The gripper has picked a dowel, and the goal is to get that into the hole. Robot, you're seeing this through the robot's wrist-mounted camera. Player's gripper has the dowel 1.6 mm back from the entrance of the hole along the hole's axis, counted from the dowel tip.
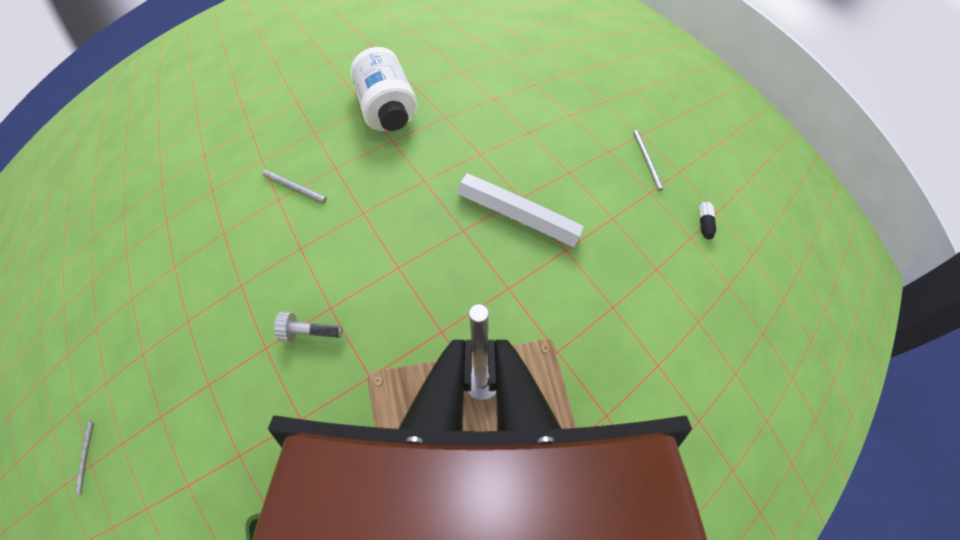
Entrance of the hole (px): [482, 381]
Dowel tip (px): [481, 381]
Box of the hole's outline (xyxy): [475, 375, 488, 388]
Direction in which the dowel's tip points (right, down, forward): [0.01, 0.56, 0.83]
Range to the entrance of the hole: 17.7 cm
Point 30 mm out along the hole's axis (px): [489, 371]
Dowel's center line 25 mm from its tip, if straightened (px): [486, 373]
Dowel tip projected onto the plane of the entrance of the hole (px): [480, 382]
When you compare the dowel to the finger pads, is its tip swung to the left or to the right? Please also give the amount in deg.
1 degree right
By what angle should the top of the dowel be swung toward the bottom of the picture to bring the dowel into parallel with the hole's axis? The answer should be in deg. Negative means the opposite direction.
9
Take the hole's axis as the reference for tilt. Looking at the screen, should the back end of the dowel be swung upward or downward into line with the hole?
downward
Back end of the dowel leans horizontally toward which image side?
Left
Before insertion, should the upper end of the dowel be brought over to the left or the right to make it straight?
right
